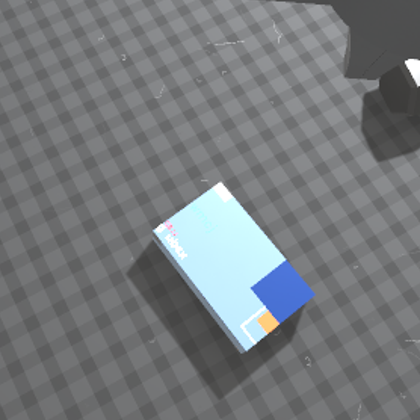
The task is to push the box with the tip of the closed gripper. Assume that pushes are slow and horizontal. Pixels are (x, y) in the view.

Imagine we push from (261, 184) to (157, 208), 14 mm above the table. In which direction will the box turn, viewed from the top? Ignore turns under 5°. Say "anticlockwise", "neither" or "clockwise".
anticlockwise
